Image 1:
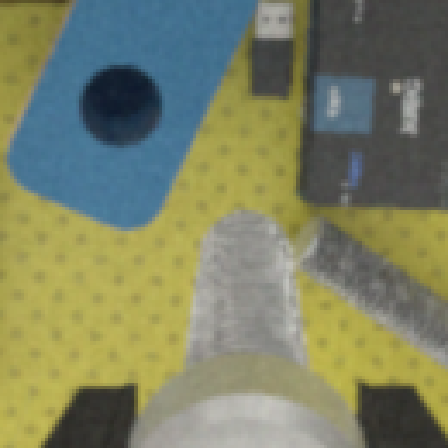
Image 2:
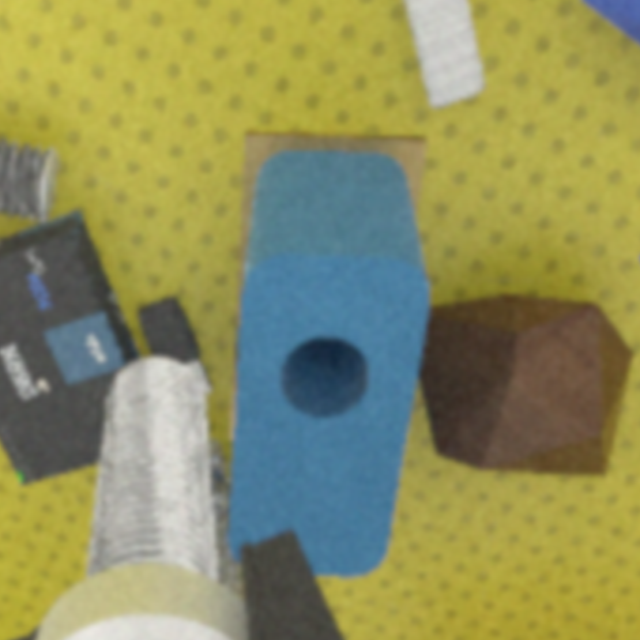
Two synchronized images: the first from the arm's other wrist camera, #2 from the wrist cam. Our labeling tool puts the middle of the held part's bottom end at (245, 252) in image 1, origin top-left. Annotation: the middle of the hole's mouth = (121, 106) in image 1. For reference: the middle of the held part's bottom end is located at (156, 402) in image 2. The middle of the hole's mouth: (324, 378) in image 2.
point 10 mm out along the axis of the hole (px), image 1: (121, 110)
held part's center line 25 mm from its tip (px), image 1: (246, 291)
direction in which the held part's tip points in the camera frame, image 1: [0.00, -0.12, 0.99]
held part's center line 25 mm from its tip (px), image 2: (154, 453)
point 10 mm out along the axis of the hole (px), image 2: (324, 398)
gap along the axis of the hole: 43 mm
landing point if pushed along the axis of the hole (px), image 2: (175, 313)
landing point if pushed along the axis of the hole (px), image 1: (223, 212)
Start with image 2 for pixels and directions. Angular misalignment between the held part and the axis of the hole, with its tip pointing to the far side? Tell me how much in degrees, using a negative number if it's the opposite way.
6
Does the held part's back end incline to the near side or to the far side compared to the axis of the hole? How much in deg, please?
6° to the near side
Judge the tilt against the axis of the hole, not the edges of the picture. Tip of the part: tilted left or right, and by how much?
Left by 5°
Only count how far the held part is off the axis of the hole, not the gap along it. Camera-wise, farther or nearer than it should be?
Nearer
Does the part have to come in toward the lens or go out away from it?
out
